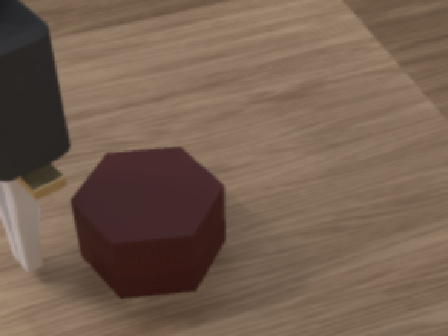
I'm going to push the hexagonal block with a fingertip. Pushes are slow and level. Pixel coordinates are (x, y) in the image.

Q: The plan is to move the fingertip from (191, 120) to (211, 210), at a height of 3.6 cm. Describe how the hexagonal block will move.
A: It slides, and turns clockwise by about 20° (seen from above).
